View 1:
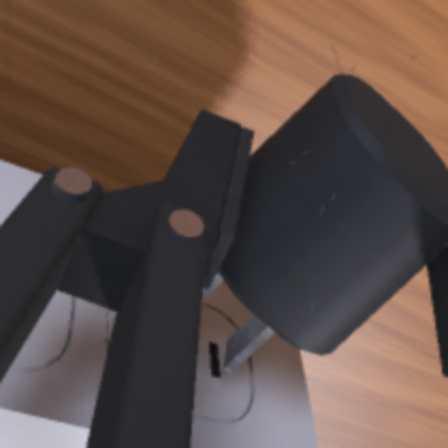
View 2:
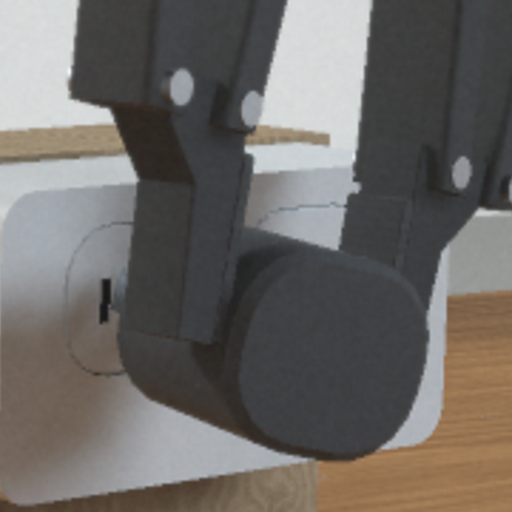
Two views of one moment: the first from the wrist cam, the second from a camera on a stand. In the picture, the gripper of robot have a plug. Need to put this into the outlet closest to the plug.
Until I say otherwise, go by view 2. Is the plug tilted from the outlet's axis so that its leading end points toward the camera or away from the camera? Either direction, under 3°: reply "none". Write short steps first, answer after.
Leading end at (155, 297)
30 mm back along its center line: (261, 334)
If it were straight, that would be at (299, 328)
The difference has a component of 32.4 px toward the camera
At about 5.24 px/mm, that's 32.4 / 5.24 = 6.2 mm
Its rear end leans asin(6.2 / 30) = 12° that way, so its leading end points away from the camera
Answer: Away
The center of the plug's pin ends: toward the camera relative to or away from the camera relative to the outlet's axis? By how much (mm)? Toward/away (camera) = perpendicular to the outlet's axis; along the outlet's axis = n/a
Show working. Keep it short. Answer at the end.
View 2: leading end at (155, 297), outlet at (138, 297)
View 1: leading end at (200, 335), outlet at (182, 350)
Let g be the gap along the axis, d the offset away from view 2's camera, and s the offset downward in view 2
s ≈ -0.5 mm
In view 2 it looks 2.5 mm out along the axis: 0.67 g + 0.74 d = 2.5
In view 1 it looks 3.3 mm out along the axis: 0.76 g - 0.21 d + 0.61 s = 3.3
Solving: g = 4.5 mm, d = -0.7 mm
Answer: Toward, 0.7 mm
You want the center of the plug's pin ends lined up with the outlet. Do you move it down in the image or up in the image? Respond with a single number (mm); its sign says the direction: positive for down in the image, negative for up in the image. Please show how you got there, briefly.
Leading end at (155, 297), outlet at (138, 297)
Gap along the axis ≈ 4.5 mm
Pushed straight in, it lands at (135, 293)
Its miss has a component of 3.1 px up in the image
Scale that way ≈ 6.72 px/mm
Offset = 3.1 / 6.72 = 0.5 mm
Answer: 0.5
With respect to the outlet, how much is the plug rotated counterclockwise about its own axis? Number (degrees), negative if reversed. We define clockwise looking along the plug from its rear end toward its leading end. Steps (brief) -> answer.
Across its leading end, its midline runs from (150, 318) to (160, 276)
Matched to the outlet, that would run from (154, 318) to (156, 276)
So it's rolled about 14° clockwise
Answer: -14
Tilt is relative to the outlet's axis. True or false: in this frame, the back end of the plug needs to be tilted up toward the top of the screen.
True
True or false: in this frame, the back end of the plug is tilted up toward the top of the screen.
False
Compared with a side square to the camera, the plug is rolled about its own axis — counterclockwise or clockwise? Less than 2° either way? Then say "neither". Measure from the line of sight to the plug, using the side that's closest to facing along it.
Counterclockwise
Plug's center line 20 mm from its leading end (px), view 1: (283, 256)
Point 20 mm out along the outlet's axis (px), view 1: (245, 263)
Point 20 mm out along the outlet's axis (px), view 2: (230, 316)
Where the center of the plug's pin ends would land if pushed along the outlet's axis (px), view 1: (185, 354)
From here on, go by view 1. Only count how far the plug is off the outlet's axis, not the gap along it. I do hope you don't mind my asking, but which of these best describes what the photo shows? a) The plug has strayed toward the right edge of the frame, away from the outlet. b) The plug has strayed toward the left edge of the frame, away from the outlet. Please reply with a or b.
a
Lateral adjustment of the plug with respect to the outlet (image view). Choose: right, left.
Left
